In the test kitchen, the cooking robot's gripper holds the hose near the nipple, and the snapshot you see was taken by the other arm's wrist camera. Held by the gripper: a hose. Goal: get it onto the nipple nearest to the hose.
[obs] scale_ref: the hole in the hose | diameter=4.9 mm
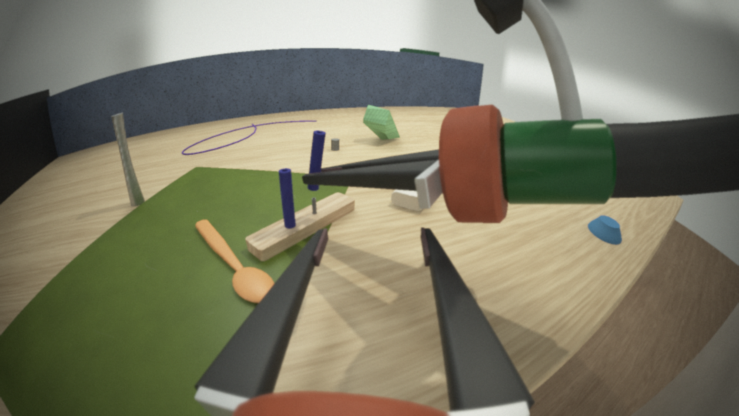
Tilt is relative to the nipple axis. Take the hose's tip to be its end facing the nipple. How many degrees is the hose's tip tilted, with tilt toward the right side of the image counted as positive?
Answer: -8°
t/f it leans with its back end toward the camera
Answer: true
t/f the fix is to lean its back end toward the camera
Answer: false
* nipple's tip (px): (313, 198)
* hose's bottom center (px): (313, 188)
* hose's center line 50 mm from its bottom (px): (319, 134)
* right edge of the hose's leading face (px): (318, 188)
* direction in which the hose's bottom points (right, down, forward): [-0.19, 0.84, 0.51]
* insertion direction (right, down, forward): [-0.04, 0.87, 0.48]
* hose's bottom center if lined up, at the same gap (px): (313, 186)
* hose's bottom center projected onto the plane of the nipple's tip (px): (313, 200)
